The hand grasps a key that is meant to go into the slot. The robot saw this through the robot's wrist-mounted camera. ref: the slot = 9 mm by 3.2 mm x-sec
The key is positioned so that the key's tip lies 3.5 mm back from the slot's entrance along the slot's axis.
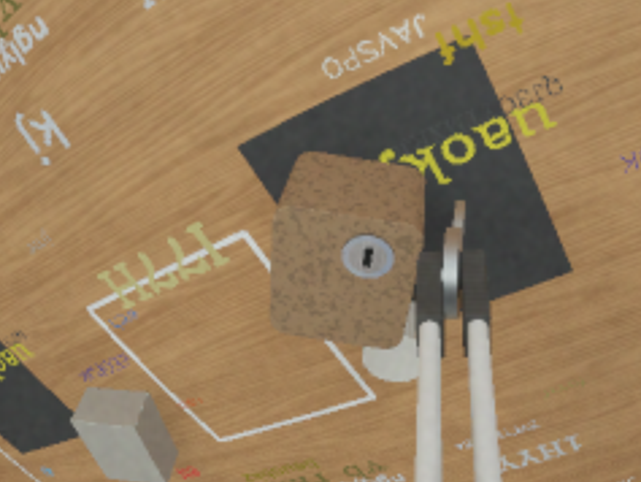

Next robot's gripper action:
Swing the key's back end 5° to the right, pivoting on its tip. Turn it 13° clockwise, as seen from its back end. Shift the key 31.9 mm to the left and 26.8 mm further from the camera. Then slide it straight in.
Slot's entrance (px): x=367, y=257
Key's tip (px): x=460, y=205
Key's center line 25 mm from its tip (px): x=456, y=247
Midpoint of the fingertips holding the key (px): x=451, y=271
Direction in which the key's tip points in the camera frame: [0.08, -0.58, 0.81]
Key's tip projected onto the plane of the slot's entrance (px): x=460, y=200
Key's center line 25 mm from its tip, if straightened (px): x=463, y=248
